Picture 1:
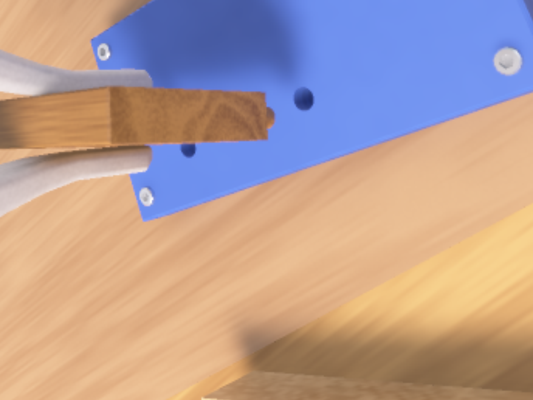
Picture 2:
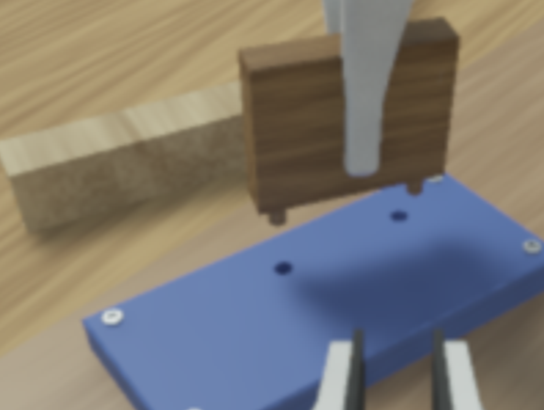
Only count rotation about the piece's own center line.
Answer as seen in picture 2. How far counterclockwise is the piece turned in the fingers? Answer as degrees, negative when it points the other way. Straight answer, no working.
7
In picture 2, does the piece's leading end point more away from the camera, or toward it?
Away
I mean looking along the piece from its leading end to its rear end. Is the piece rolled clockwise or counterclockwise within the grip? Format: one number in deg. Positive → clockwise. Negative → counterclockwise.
7
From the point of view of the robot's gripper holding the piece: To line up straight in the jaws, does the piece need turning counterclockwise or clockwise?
Clockwise
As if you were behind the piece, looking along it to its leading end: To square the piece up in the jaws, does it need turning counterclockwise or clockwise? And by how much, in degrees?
Clockwise, 7°
